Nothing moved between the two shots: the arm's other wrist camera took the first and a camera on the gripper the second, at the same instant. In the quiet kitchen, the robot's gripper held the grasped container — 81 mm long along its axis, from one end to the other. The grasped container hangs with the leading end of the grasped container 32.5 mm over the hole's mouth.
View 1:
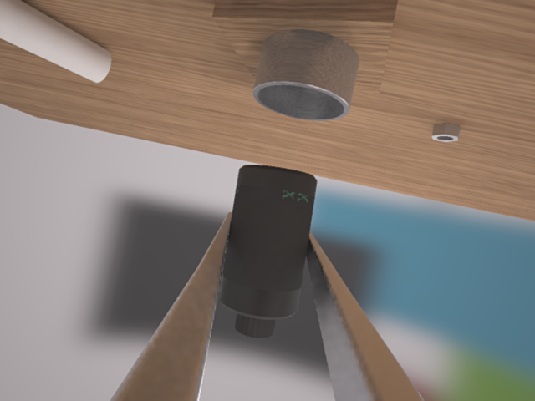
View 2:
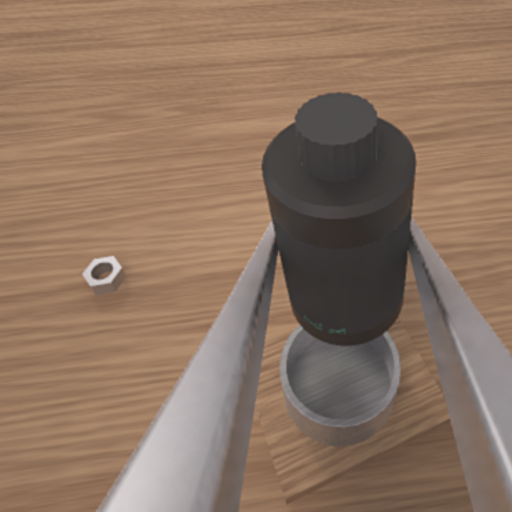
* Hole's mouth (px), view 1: [300, 104]
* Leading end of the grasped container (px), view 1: [278, 171]
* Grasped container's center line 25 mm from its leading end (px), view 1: [271, 219]
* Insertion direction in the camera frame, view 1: [0.21, -0.98, 0.02]
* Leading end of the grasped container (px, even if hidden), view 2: [346, 295]
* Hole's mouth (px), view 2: [340, 362]
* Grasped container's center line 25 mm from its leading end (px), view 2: [344, 253]
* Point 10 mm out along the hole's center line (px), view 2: [340, 351]
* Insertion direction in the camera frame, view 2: [-0.01, 0.69, 0.72]
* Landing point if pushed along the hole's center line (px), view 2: [345, 338]
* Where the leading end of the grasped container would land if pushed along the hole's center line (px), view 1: [291, 109]
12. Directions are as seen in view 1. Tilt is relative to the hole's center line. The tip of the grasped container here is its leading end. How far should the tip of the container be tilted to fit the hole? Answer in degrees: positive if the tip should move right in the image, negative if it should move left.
+3°
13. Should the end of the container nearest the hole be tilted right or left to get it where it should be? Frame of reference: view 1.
right
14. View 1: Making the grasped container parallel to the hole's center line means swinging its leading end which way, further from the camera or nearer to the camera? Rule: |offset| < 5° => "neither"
neither
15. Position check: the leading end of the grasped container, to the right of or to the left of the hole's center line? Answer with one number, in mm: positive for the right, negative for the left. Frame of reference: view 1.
-3.6
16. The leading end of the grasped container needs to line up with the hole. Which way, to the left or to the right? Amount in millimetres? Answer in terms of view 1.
3.6 mm right
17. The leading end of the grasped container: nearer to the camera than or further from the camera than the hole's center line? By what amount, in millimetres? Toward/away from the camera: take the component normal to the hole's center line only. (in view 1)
9.9 mm further
